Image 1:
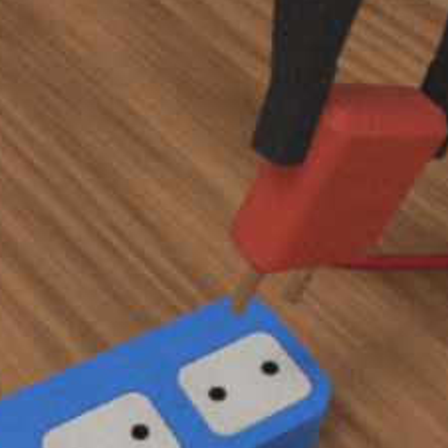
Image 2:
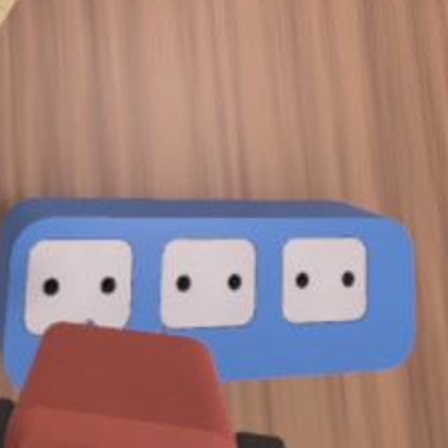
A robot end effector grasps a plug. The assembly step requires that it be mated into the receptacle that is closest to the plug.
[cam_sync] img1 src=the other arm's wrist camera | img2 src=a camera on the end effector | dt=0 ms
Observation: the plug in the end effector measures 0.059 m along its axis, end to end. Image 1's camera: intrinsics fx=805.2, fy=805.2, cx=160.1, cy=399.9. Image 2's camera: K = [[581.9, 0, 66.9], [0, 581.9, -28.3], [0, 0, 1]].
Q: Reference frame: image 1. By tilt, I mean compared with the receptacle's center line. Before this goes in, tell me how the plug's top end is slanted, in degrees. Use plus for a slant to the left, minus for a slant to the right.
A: -17°
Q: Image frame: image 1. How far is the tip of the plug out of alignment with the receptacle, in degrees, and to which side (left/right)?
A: 17 degrees, left
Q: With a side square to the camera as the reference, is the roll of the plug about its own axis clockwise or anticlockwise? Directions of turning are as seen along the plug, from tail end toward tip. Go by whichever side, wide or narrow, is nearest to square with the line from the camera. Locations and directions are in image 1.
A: clockwise
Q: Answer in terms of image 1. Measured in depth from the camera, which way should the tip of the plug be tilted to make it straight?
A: Away from the camera
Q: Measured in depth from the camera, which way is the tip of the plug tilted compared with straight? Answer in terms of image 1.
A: Toward the camera
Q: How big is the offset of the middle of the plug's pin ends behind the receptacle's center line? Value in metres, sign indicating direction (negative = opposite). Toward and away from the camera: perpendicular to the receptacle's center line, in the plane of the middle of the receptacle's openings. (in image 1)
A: -0.003
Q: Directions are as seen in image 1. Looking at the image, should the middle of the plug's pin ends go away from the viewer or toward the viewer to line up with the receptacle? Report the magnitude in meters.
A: away, 0.003 m
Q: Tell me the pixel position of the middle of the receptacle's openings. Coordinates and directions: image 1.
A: (244,380)
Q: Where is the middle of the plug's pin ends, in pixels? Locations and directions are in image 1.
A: (263,304)
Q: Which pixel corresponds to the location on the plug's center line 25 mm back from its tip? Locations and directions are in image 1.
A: (307,228)
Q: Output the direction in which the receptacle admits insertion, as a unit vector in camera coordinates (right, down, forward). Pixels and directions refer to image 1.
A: [-0.01, 0.55, 0.84]
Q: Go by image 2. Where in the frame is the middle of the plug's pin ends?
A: (126,332)
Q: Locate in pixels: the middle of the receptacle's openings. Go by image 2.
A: (79,286)
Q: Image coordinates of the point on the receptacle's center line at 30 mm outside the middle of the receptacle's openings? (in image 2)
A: (109,329)
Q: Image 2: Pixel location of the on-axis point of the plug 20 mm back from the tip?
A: (124,370)
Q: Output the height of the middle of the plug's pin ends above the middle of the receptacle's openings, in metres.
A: 0.040 m
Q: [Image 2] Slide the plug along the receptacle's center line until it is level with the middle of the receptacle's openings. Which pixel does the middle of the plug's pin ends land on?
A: (83,274)
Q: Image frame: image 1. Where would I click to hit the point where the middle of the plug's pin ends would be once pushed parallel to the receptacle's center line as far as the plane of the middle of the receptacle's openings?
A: (248,390)
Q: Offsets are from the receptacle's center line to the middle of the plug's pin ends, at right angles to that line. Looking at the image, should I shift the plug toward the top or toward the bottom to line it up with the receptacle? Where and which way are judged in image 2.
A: Shift it toward the bottom of the image.
